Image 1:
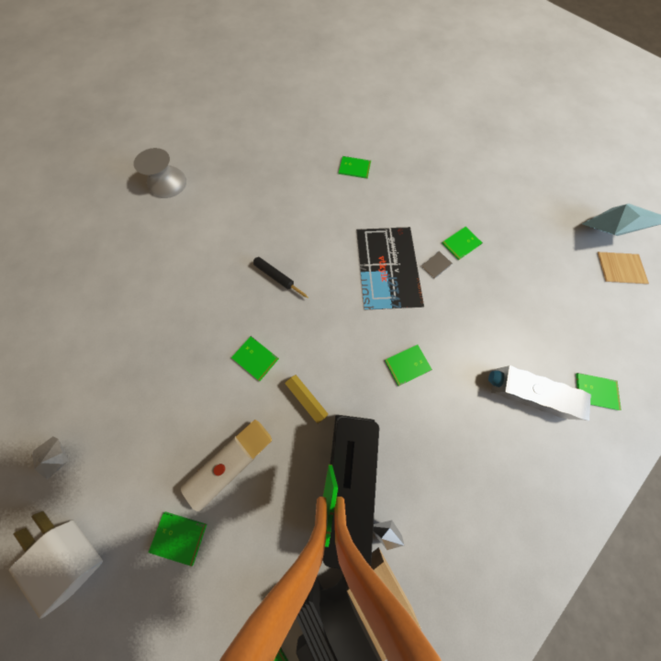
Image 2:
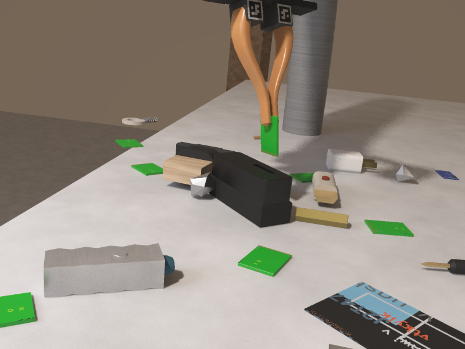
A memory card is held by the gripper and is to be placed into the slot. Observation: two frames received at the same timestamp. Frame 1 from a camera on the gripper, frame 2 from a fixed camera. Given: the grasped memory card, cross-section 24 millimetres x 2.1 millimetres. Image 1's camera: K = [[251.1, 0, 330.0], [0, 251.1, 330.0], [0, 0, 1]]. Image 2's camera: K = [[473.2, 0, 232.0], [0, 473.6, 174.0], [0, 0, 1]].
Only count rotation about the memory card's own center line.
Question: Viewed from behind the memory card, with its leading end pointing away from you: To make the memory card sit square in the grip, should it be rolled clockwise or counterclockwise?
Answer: counterclockwise
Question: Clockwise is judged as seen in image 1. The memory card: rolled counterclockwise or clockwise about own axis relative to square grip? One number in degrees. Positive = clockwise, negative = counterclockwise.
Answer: 11
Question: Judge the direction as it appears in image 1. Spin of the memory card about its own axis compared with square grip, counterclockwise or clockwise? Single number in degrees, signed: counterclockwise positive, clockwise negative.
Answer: -11
